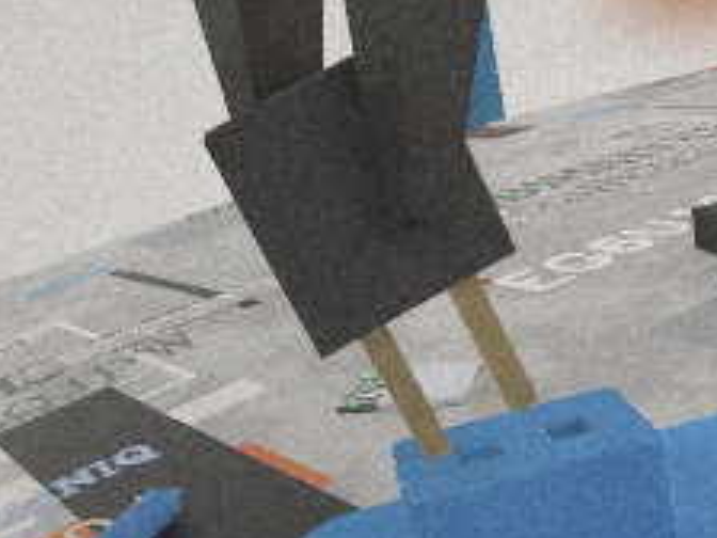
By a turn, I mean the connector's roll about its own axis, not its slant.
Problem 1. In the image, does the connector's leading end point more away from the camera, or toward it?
Away
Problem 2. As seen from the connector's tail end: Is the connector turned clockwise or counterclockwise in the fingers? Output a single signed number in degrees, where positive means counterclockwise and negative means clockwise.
-28
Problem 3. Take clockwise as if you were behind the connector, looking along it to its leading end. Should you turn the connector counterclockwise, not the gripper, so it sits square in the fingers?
Yes
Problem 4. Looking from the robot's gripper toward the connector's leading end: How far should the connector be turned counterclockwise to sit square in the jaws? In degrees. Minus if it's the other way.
28
